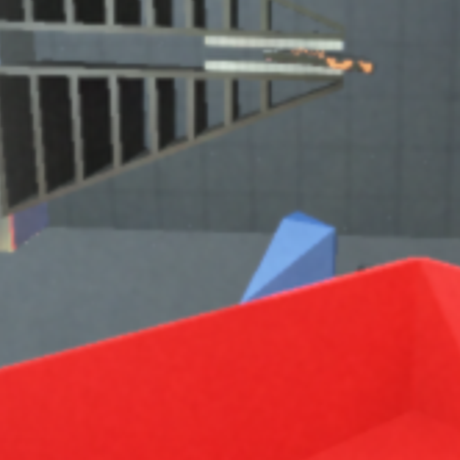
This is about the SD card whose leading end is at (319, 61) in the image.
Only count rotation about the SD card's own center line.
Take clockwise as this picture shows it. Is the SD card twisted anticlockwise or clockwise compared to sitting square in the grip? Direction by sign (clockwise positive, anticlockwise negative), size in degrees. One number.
+5
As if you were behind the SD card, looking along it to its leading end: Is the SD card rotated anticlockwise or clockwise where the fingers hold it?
anticlockwise
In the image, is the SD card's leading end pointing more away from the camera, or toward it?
toward
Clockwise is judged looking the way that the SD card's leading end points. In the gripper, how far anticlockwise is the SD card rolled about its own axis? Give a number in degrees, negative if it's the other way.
+5
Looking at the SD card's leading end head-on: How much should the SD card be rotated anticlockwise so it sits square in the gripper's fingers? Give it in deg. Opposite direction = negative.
+5
